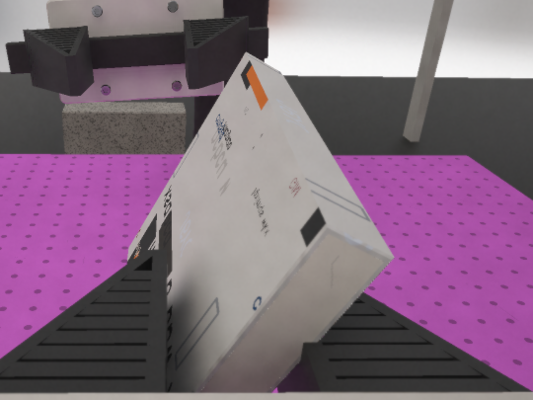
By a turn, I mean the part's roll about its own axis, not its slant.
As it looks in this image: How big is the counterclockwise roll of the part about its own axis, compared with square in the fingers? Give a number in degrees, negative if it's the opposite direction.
-28.6
